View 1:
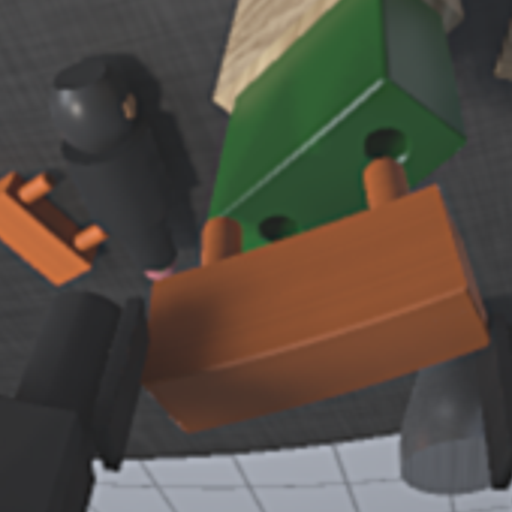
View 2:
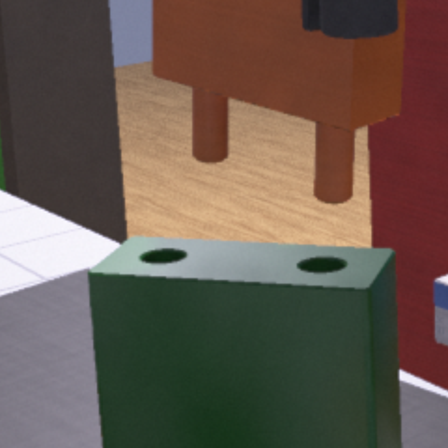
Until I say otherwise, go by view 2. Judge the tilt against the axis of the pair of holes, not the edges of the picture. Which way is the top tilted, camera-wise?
Toward the camera.
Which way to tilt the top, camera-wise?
Away from the camera.
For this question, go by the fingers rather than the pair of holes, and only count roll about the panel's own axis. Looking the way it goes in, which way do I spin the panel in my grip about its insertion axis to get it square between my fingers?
Clockwise
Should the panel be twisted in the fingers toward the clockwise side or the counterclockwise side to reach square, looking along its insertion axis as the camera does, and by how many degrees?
the clockwise side, 25 degrees
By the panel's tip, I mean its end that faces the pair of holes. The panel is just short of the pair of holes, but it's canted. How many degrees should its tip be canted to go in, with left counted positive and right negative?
-4°
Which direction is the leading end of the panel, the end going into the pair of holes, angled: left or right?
left
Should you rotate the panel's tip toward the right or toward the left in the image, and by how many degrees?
Toward the right, 4°
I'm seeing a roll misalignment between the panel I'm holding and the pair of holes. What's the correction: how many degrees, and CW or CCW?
25° CCW
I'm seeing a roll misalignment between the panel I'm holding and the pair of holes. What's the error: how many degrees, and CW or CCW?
25° CW
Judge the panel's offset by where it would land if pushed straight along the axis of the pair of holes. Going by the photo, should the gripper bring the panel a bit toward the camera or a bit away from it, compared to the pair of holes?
A bit toward the camera, 7.3 mm.
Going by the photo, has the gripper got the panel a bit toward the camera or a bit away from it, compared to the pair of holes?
A bit away from the camera, 7.3 mm.
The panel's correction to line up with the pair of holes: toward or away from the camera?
Toward
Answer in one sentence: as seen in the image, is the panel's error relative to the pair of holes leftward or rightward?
Its error is rightward.
